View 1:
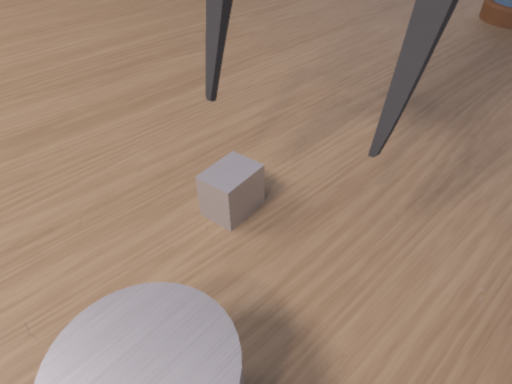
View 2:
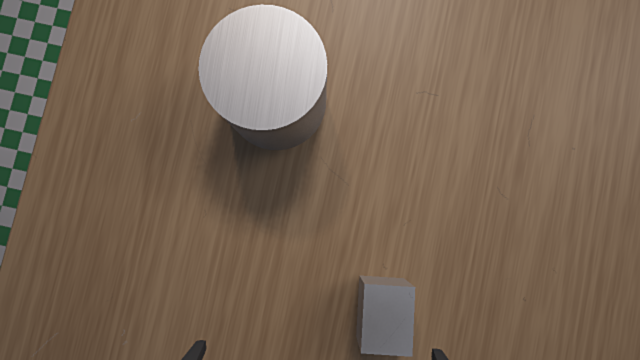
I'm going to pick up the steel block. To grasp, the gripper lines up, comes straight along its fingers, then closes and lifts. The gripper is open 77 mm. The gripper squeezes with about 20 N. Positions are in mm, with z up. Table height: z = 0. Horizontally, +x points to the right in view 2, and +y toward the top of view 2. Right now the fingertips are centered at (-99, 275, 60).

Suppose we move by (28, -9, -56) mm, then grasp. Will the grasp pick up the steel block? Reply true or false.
true

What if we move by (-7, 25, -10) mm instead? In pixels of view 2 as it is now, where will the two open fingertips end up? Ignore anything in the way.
(196, 268) and (404, 275)

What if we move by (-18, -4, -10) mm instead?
(163, 346) and (374, 353)
